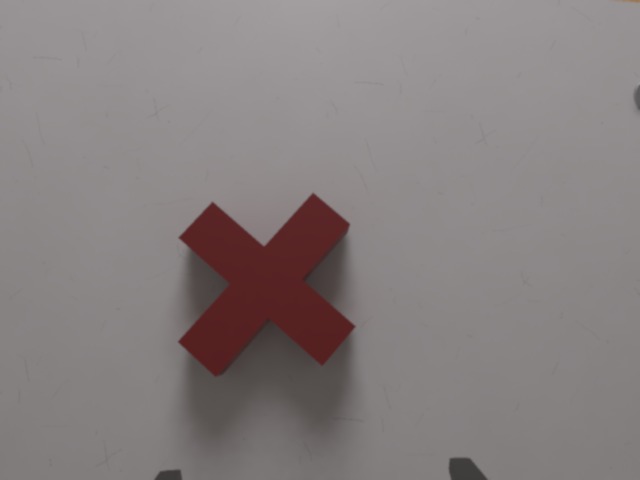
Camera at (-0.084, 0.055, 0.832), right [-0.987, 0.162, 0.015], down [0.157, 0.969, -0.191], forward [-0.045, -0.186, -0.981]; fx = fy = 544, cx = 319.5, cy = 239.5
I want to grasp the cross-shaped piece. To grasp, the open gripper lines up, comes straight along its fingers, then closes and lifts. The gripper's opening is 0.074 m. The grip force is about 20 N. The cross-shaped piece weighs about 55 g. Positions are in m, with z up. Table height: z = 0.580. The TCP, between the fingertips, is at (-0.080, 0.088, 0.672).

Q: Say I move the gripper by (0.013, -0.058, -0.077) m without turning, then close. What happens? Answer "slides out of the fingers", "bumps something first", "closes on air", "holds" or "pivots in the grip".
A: slides out of the fingers

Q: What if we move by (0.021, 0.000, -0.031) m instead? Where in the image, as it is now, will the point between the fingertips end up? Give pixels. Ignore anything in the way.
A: (252, 459)
